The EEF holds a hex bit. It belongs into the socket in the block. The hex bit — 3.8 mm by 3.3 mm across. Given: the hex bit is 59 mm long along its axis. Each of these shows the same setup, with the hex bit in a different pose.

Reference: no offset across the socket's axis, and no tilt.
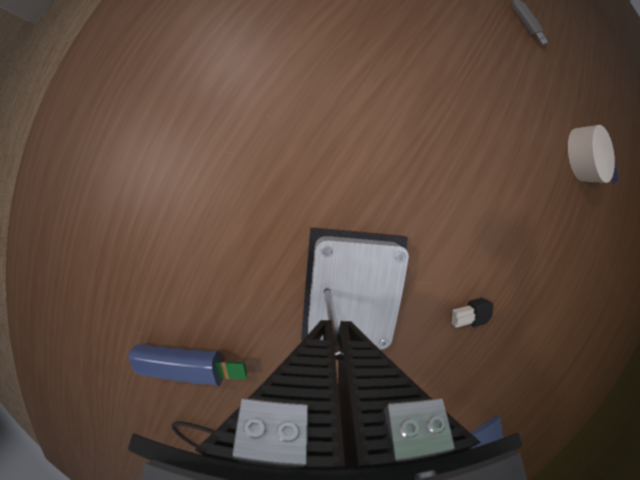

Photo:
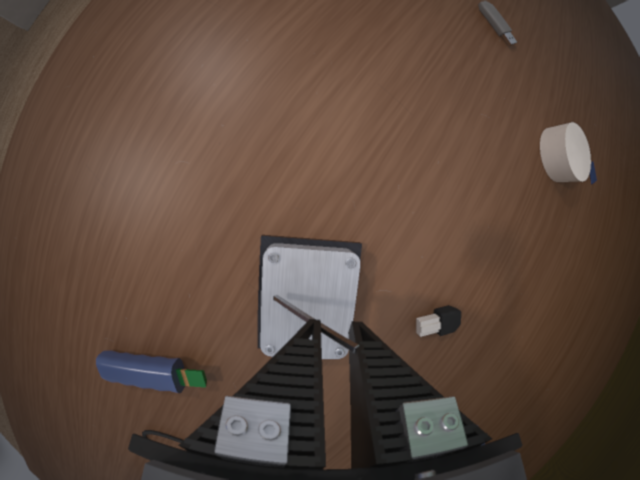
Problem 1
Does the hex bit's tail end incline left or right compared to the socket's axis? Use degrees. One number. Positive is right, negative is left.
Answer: 32
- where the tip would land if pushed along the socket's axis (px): (277, 293)
